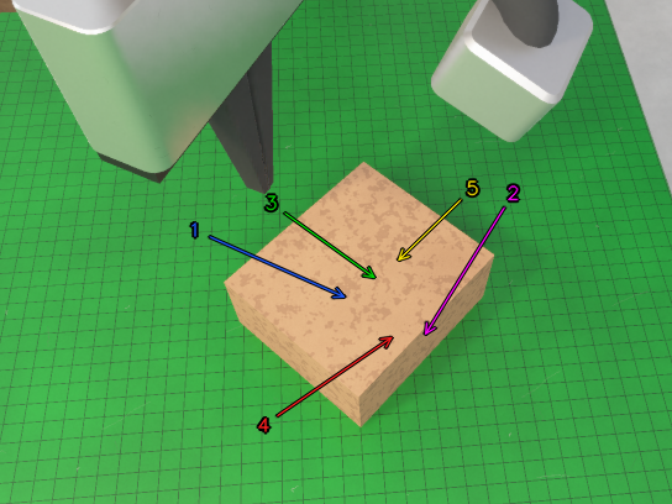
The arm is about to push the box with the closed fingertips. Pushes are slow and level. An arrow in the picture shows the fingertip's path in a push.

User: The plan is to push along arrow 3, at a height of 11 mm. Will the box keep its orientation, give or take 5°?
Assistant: No.
